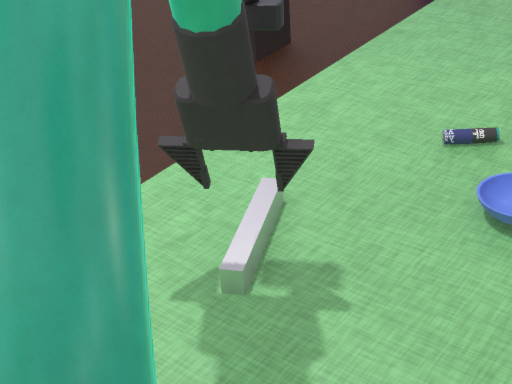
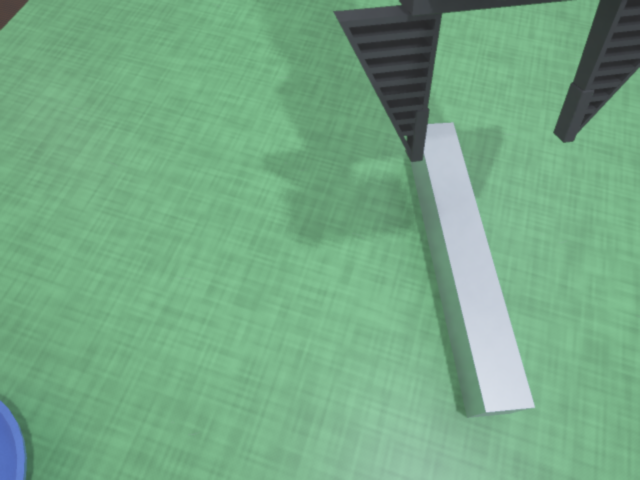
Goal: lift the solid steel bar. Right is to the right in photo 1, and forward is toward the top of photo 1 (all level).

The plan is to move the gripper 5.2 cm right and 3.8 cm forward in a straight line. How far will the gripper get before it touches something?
All the way
